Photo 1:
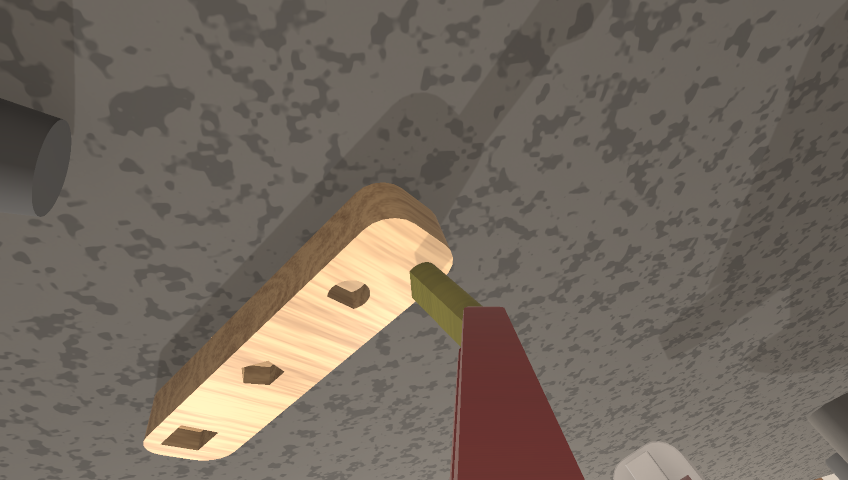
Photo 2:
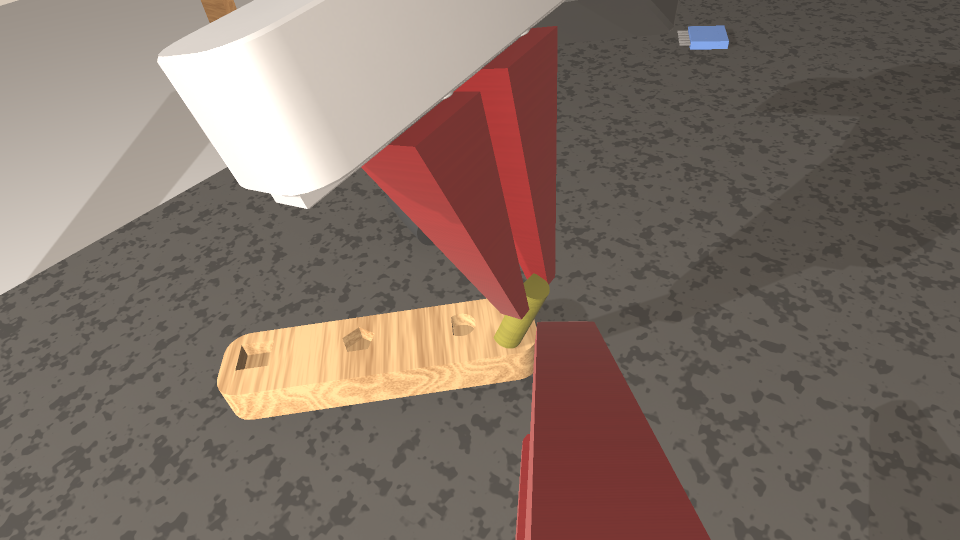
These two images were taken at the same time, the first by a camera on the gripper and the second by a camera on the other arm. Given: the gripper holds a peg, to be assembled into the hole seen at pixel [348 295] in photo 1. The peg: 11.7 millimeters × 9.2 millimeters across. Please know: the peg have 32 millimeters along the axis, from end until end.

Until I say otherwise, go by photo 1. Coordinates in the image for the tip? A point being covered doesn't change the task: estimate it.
(420, 280)

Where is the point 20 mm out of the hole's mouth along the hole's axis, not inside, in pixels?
(357, 353)

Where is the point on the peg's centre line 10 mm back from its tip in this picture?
(441, 299)

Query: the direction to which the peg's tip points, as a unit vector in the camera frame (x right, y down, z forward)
[-0.55, -0.45, 0.70]

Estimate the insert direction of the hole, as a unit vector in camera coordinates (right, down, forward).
[-0.24, -0.63, 0.74]

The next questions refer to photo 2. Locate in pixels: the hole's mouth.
(460, 324)

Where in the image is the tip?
(507, 335)

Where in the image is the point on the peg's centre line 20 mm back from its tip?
(523, 305)

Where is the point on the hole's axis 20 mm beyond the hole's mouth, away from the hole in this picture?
(454, 289)

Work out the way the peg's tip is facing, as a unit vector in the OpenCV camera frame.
[-0.26, 0.63, 0.73]

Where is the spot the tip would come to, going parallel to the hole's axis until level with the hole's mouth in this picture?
(507, 339)

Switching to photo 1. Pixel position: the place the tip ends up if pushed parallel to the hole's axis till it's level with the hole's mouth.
(418, 274)

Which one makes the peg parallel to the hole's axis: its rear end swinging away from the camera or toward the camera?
away

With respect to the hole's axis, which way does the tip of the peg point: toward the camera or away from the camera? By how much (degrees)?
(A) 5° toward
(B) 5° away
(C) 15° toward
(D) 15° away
B

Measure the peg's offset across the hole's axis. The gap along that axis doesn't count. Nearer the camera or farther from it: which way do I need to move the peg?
Farther from it.

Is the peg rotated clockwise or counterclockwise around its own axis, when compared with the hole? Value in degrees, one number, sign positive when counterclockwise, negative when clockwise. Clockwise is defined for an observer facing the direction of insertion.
-43

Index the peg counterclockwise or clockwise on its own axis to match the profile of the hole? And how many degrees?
counterclockwise, 43°

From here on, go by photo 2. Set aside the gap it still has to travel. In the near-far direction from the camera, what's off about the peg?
It's too near the camera.

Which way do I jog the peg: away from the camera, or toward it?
away
